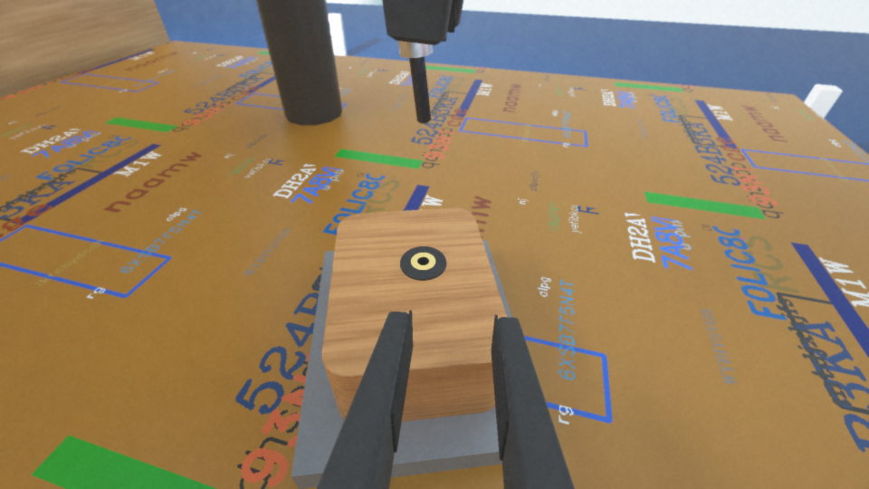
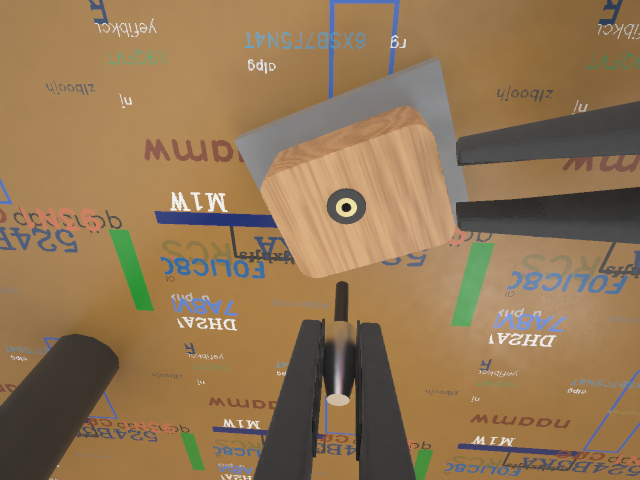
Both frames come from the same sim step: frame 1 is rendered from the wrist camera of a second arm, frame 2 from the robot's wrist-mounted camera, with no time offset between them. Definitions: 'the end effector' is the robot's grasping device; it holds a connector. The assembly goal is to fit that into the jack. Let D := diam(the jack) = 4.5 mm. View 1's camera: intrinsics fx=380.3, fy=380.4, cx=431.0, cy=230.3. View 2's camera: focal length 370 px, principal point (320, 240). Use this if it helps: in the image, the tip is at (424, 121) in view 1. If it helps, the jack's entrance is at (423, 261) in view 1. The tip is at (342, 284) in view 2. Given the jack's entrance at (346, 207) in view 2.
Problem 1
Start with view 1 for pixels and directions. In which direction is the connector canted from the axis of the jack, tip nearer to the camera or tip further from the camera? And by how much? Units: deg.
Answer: Nearer, 2 degrees
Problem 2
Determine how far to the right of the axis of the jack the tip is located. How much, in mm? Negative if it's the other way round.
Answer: 0.9
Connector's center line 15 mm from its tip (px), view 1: (417, 66)
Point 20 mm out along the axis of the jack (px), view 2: (345, 230)
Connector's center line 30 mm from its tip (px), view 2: (339, 369)
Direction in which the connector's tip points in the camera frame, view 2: [0.07, -0.62, 0.78]
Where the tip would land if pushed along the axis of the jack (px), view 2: (344, 206)
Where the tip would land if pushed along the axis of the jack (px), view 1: (425, 260)
